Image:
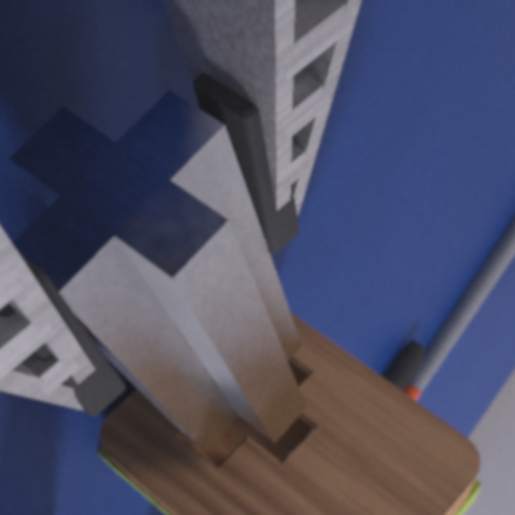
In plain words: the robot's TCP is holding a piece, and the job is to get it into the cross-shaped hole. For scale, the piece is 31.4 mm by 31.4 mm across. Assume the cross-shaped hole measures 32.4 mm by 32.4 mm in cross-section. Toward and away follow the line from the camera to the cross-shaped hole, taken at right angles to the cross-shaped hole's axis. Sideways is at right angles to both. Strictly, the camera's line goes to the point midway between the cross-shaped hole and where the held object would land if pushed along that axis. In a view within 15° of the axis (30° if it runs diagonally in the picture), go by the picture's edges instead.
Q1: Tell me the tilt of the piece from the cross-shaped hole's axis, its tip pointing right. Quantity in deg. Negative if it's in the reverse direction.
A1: 6

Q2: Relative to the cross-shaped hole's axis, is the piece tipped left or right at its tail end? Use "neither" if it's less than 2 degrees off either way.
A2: Left

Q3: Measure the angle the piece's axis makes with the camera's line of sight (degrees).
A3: 32 degrees

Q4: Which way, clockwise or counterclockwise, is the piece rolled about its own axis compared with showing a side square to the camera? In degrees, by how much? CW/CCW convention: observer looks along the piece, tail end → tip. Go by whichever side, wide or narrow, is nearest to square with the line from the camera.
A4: Counterclockwise, 19 degrees

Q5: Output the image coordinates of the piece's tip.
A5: [237, 384]

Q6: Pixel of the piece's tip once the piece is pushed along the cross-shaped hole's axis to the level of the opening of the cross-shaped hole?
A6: [247, 410]

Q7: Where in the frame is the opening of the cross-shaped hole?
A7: [245, 403]

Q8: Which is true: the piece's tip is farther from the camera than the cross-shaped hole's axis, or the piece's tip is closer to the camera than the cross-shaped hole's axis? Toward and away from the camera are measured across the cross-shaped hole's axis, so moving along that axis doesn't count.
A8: Closer

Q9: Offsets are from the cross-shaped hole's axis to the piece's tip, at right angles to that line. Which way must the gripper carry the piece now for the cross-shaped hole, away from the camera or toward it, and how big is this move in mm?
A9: Away from the camera, 2 mm.

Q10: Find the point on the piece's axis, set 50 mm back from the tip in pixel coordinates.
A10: [126, 206]

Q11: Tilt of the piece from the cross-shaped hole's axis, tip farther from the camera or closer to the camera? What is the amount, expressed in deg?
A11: Farther, 3 degrees

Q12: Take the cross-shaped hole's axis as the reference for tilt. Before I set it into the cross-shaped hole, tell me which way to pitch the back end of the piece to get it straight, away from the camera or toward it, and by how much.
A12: Away from the camera by 3°
